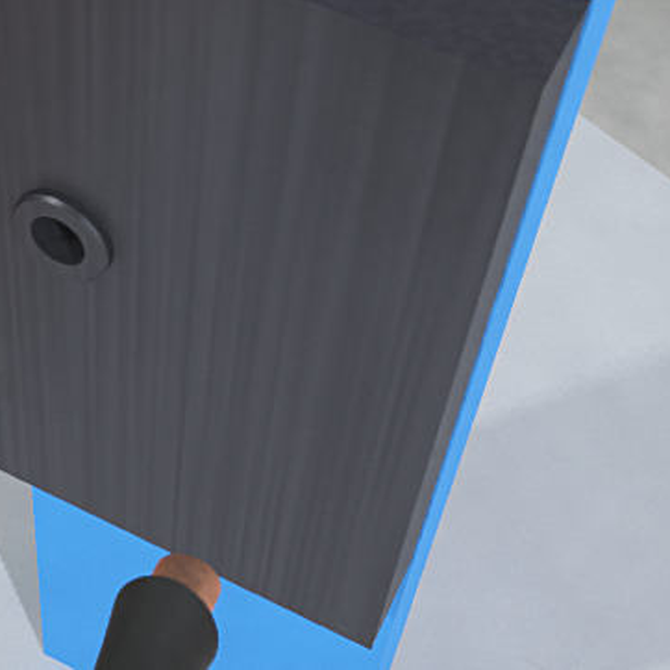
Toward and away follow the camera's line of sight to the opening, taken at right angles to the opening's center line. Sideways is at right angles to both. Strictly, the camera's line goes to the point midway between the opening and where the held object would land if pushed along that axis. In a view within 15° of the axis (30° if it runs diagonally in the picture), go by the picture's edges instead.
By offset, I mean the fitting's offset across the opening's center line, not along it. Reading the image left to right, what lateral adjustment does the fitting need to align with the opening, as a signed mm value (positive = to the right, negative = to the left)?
-27.4 mm
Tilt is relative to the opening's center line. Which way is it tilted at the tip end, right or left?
left
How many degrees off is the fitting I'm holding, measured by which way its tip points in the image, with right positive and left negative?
-4°
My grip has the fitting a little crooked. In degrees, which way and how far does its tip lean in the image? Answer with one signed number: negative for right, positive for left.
4°
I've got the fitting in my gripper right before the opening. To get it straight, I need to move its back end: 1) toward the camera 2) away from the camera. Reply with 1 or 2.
2
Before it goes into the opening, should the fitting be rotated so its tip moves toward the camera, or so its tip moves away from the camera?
It should be rotated so its tip moves toward the camera.
